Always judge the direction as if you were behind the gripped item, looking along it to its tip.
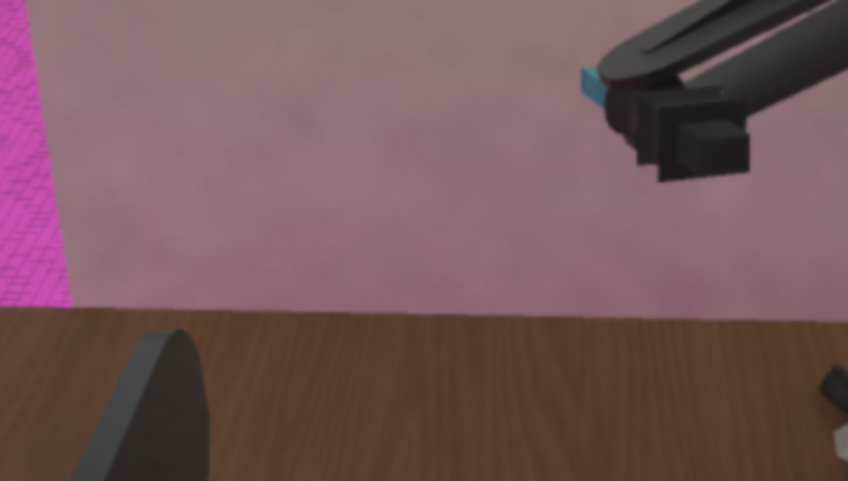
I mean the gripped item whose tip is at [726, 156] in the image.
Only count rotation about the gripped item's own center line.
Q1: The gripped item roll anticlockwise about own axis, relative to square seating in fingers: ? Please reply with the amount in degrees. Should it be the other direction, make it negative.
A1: 22
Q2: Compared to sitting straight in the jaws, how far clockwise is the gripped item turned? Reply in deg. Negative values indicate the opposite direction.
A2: -22
